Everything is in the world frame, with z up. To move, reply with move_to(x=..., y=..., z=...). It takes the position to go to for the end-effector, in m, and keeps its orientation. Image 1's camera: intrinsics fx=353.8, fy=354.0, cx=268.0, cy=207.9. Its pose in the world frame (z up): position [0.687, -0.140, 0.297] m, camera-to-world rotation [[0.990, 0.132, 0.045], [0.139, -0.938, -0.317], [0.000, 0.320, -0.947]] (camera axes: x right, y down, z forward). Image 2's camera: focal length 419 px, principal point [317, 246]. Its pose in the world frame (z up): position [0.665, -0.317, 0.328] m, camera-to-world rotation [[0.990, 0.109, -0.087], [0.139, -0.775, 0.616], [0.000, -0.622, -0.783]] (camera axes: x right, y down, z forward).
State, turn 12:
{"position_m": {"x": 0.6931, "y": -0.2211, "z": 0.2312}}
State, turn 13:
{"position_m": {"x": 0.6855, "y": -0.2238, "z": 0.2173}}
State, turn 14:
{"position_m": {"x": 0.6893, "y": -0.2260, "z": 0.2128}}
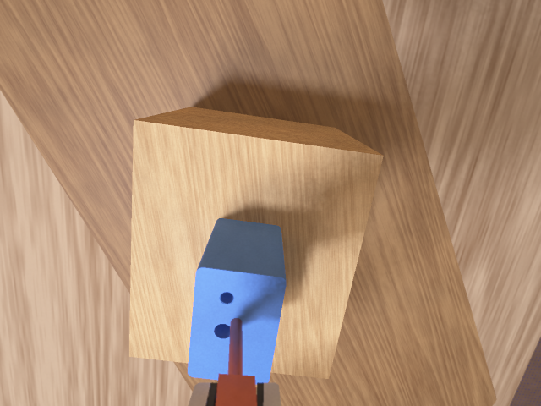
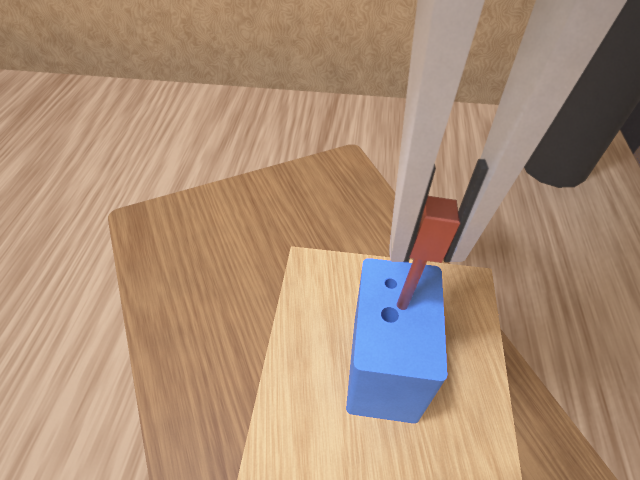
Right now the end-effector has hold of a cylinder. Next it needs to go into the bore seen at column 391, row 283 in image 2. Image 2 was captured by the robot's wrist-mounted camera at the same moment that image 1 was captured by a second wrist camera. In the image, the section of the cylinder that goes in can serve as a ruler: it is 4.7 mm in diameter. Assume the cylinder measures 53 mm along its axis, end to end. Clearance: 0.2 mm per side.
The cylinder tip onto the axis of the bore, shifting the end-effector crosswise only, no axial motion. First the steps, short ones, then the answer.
Now at {"x": 0.6893, "y": -0.2260, "z": 0.2128}
Move by {"x": -0.0047, "y": 0.0103, "z": 0.0000}
x: 0.6893 - 0.0047 = 0.6846
y: -0.2260 + 0.0103 = -0.2157
z: 0.2128 + 0.0000 = 0.2128
Answer: move_to(x=0.6846, y=-0.2157, z=0.2128)
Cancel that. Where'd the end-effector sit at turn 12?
{"x": 0.6931, "y": -0.2211, "z": 0.2312}
